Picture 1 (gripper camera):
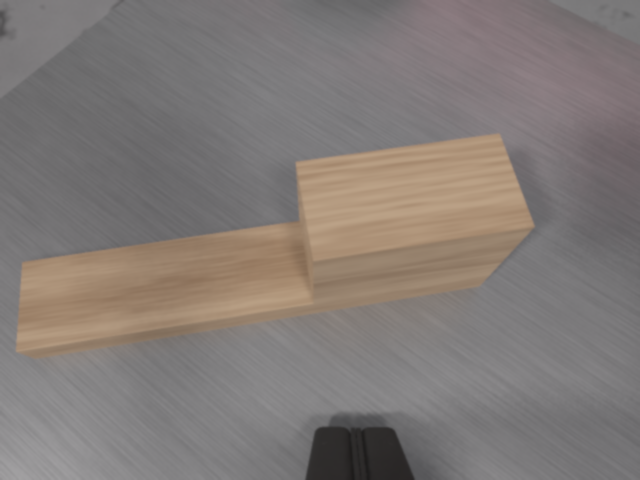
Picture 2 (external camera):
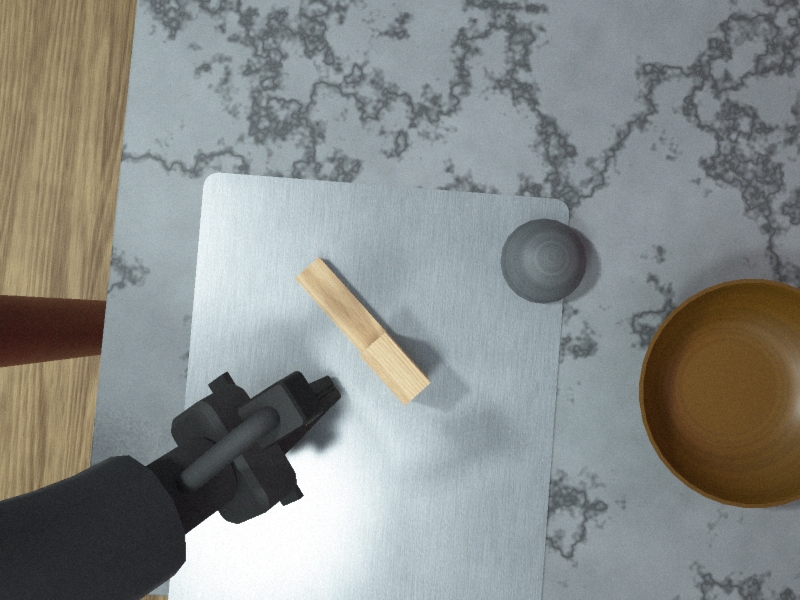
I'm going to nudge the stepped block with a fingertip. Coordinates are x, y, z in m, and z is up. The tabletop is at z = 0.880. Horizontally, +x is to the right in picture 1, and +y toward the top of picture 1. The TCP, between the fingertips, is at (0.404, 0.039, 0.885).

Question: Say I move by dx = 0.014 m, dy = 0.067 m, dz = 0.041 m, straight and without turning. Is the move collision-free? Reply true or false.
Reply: false

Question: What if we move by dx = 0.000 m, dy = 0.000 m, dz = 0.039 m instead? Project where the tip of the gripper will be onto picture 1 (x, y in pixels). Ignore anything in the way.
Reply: (370, 435)
